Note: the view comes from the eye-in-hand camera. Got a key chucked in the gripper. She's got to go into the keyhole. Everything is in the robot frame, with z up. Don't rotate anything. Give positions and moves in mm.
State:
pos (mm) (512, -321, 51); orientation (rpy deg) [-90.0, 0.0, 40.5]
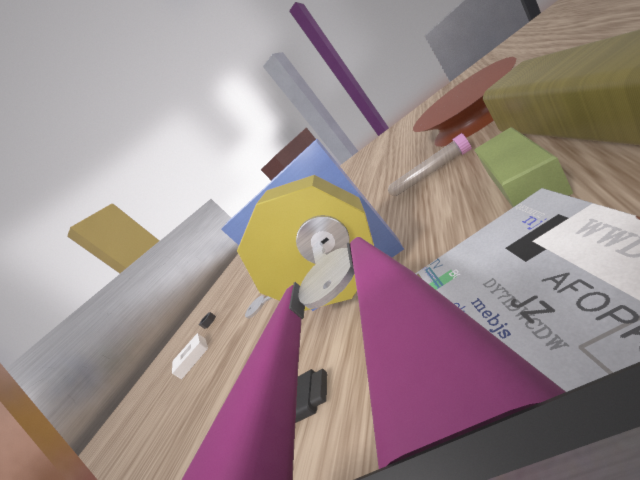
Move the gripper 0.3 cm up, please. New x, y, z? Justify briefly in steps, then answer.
Now at (512, -321, 51)
Move by (0, 0, 3)
x: 512 + 0 = 512
y: -321 + 0 = -321
z: 51 + 3 = 54
Answer: (512, -321, 54)
